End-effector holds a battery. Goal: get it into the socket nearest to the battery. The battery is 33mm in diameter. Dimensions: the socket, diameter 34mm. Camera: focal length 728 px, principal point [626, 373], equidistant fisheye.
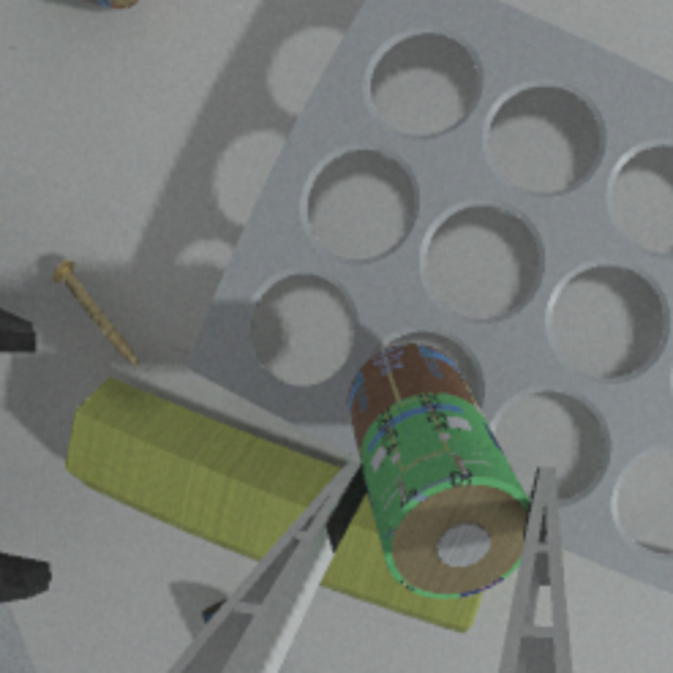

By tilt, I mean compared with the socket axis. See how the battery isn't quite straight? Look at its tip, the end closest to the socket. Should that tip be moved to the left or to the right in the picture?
Right
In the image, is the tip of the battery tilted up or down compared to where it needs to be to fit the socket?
up
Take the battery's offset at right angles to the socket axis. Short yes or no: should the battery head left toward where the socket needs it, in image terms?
No
